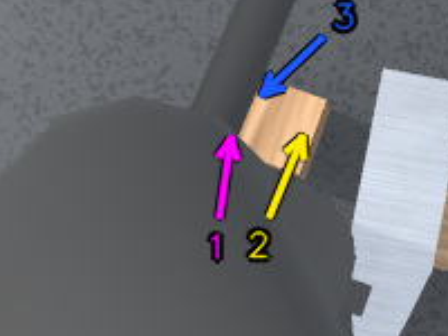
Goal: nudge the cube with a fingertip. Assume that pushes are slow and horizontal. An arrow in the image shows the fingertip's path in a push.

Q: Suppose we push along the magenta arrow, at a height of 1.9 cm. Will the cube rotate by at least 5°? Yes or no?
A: Yes
